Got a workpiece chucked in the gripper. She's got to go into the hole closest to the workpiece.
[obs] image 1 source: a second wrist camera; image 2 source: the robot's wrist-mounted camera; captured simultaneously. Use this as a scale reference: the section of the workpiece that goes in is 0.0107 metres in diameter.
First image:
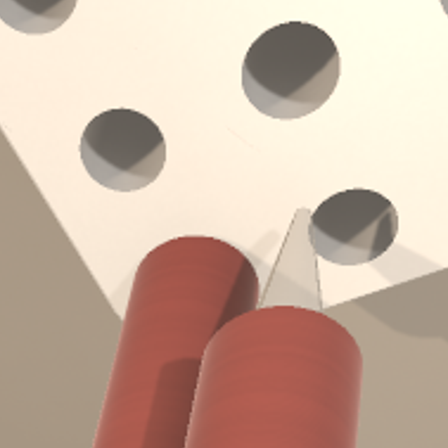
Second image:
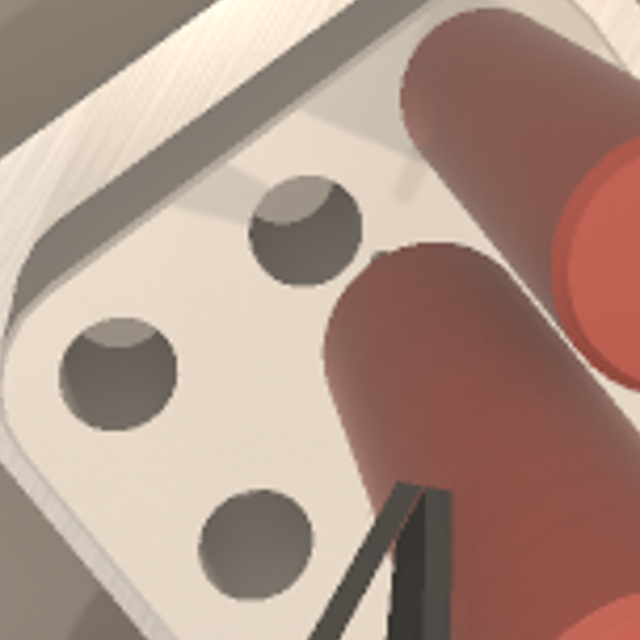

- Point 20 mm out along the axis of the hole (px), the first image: (344, 328)
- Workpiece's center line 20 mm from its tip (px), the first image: (288, 315)
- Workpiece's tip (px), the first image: (303, 214)

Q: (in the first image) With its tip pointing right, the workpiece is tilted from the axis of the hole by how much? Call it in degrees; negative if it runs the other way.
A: 1

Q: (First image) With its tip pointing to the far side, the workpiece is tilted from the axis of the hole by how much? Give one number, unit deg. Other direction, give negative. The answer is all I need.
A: 0
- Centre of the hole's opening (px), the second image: (306, 231)
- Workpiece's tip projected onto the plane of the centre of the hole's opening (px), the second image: (377, 253)

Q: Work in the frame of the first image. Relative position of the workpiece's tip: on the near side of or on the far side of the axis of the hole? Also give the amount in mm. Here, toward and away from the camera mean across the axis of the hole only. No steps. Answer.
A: 4.1 mm to the near side

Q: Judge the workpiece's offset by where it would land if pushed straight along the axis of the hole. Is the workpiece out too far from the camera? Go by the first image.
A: No
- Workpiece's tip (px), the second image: (381, 260)
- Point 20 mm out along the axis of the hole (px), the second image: (326, 281)
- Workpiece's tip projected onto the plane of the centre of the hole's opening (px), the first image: (305, 200)
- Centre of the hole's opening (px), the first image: (352, 228)

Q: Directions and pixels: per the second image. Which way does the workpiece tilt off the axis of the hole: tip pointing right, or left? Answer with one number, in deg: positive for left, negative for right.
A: 1

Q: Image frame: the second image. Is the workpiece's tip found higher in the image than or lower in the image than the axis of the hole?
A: Lower
